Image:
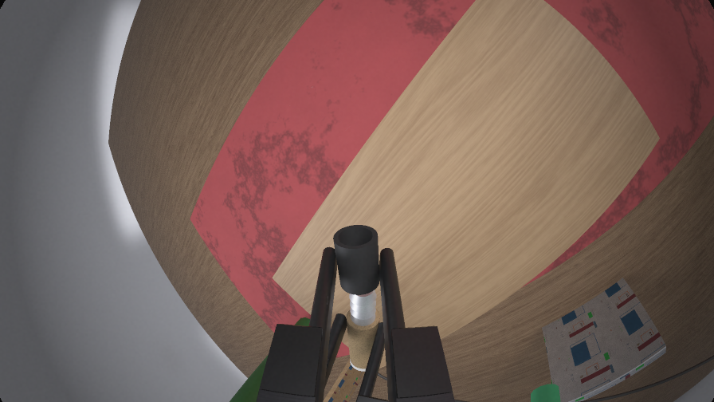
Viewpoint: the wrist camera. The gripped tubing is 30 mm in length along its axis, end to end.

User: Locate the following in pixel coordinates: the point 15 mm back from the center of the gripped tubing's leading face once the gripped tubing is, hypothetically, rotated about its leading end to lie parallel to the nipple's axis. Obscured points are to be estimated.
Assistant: [359, 260]

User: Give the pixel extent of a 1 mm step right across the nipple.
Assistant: 1.7

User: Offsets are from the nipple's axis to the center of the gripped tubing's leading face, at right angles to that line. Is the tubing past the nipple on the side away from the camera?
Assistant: No

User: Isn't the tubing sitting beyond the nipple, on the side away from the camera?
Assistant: No

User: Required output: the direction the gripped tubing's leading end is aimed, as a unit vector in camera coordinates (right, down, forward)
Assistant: [0.08, 0.90, 0.42]

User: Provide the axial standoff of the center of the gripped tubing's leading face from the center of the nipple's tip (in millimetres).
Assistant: 11

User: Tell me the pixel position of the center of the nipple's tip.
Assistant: [362, 288]

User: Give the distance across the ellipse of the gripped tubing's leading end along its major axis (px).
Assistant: 39

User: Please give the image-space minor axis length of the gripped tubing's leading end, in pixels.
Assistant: 26

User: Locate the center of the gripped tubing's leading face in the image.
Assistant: [359, 281]

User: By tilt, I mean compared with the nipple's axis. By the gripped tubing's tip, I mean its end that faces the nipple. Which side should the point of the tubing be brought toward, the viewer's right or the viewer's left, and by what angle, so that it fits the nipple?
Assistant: The viewer's left, 3.3°

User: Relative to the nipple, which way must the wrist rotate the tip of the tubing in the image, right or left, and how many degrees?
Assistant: Left, 3.3 degrees

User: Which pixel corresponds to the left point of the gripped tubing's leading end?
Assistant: [340, 282]

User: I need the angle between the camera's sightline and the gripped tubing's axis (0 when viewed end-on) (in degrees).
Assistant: 47.6

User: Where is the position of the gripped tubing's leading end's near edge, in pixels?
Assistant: [360, 295]

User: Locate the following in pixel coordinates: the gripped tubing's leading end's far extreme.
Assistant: [359, 269]

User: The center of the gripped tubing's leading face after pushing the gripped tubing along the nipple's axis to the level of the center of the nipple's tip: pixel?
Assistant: [360, 295]

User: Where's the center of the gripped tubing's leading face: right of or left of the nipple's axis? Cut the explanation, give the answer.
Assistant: Left

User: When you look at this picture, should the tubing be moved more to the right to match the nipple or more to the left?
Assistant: right
